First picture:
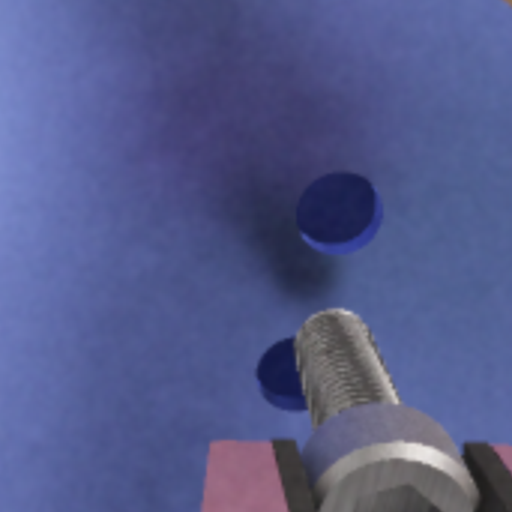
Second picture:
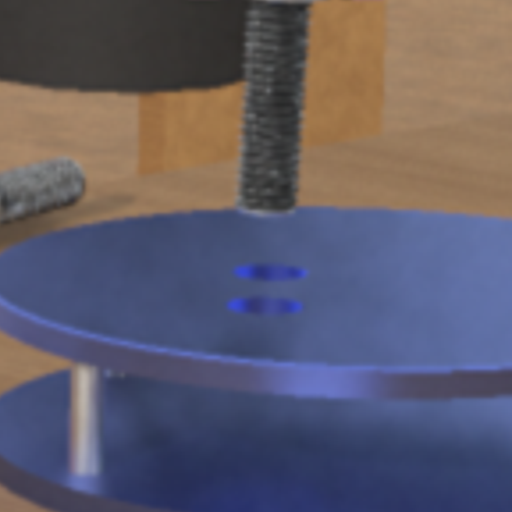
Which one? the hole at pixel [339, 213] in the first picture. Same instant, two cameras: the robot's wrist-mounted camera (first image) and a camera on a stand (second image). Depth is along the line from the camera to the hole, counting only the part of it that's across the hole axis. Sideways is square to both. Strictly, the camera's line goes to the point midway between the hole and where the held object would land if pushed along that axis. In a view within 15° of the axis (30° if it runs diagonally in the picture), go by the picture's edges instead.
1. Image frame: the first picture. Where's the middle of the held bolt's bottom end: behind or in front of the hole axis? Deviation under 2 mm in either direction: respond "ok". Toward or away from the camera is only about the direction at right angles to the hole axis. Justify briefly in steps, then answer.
The first picture: leading end at x=333, y=344, hole at x=339, y=213
The second picture: leading end at x=265, y=209, hole at x=264, y=305
Let g be the gap along the axis, d the offset away from the first picture's camera, and s the offset to the right in the first picture
s ≈ -8.1 mm
In the first picture it looks 13.7 mm out along the axis: 0.32 g + 0.94 d + 0.09 s = 13.7
In the second picture it looks 14.7 mm out along the axis: 0.98 g + 0.17 d - 0.13 s = 14.7
Solving: g = 12.0 mm, d = 11.3 mm
Final answer: behind
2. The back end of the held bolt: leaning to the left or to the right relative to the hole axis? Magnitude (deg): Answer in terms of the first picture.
1° left
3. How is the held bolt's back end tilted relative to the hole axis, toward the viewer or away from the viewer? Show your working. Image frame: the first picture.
Leading end at x=333, y=344
30 mm back along its center line: x=371, y=458
If it were straight, that would be at x=382, y=465
The difference has a component of 10.9 px toward the viewer
At about 9.02 px/mm, that's 10.9 / 9.02 = 1.2 mm
Its back end leans asin(1.2 / 30) = 2° that way, so its leading end points away from the viewer
Final answer: toward
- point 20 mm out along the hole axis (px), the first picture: x=368, y=262
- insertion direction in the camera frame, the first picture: [0.02, -0.31, 0.95]
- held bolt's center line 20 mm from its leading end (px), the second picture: x=274, y=81
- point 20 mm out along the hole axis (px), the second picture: x=268, y=174
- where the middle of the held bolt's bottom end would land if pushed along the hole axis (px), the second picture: x=263, y=286
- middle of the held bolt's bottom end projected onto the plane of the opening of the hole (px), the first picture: x=319, y=309
